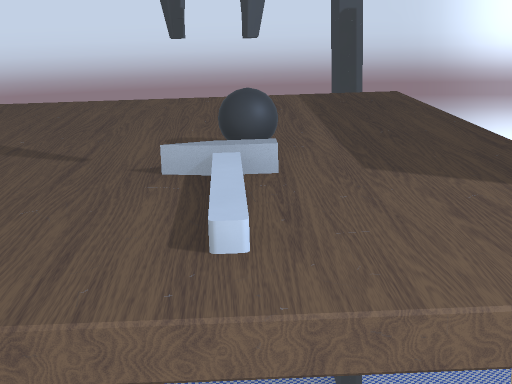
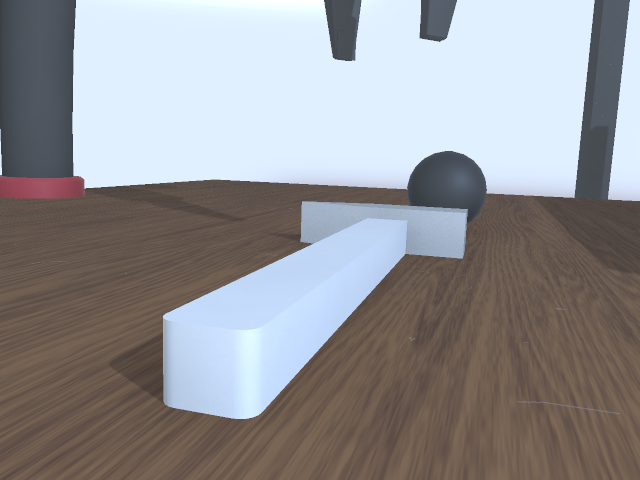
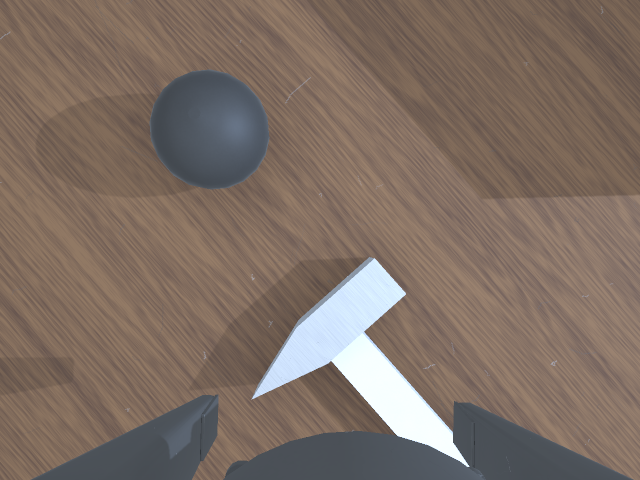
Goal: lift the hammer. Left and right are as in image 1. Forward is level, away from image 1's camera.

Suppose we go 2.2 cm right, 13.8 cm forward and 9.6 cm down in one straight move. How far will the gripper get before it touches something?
About 16.7 cm
